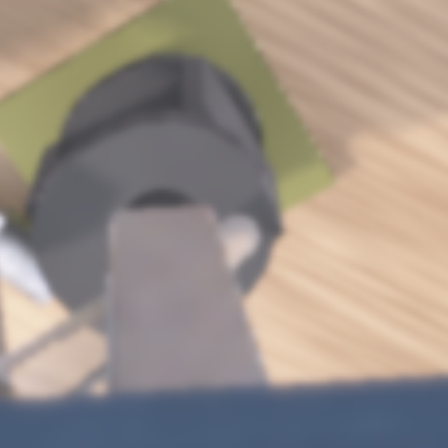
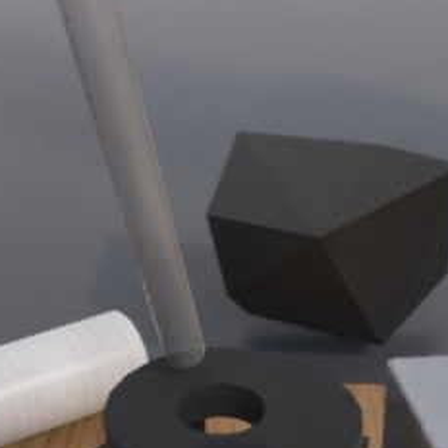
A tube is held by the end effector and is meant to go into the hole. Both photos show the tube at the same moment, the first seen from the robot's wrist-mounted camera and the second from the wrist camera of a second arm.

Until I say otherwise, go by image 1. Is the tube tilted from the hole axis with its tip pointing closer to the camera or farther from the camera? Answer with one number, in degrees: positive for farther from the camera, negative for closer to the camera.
16
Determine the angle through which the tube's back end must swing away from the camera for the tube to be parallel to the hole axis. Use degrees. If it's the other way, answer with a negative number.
16
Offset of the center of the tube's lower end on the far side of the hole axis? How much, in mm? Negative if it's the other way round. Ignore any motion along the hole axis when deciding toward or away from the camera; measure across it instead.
-0.1
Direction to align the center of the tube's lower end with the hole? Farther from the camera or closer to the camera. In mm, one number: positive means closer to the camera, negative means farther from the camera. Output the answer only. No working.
-0.1
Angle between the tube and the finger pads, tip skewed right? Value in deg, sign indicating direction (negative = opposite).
11
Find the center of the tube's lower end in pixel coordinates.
(238, 235)
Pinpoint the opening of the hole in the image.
(162, 229)
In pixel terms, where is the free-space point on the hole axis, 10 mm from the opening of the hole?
(160, 260)
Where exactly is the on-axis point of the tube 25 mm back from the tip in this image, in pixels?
(205, 260)
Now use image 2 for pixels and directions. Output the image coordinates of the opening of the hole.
(220, 407)
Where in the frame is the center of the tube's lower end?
(185, 353)
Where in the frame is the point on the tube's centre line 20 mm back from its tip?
(150, 229)
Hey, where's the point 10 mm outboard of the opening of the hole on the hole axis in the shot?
(220, 334)
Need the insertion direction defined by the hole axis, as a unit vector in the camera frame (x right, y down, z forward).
[0.02, 0.81, 0.59]
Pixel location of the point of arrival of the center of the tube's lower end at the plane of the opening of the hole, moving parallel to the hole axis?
(185, 371)
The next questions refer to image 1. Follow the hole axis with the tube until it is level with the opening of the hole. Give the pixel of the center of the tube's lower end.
(237, 227)
